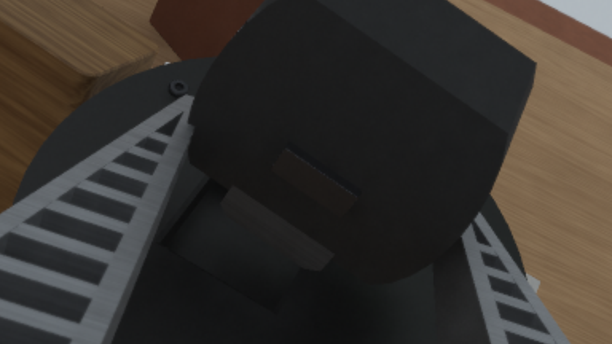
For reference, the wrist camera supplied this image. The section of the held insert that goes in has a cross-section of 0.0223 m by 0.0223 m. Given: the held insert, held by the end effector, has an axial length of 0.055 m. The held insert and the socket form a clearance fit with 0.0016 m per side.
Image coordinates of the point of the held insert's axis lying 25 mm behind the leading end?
(341, 137)

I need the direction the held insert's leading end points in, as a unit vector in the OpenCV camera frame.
[-0.46, 0.60, 0.65]

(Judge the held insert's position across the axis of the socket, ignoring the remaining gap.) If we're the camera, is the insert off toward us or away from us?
away from us

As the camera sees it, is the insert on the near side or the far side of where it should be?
the far side

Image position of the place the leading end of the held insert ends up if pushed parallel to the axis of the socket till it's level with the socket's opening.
(274, 232)

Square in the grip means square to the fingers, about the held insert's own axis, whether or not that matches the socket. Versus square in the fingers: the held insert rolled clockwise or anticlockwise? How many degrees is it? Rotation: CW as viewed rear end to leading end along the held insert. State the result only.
13.0° clockwise

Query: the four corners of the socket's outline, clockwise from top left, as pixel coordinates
(225, 156), (330, 218), (274, 308), (160, 240)

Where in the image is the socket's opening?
(249, 229)

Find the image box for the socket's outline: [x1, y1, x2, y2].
[160, 156, 330, 308]

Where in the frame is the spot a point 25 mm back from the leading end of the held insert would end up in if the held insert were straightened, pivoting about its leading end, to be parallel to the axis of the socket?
(320, 135)

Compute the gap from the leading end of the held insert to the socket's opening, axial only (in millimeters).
7

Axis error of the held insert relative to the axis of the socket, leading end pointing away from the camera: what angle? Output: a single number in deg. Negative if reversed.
-4.7

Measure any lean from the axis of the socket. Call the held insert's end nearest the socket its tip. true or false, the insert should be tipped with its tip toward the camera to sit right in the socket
false

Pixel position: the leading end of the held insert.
(283, 213)

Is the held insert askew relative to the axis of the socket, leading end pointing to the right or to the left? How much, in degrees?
8.0° left

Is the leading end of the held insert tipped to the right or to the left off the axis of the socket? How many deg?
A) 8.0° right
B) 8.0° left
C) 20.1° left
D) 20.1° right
B

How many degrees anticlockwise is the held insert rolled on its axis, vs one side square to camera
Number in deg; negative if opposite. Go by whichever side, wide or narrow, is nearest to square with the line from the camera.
3.8
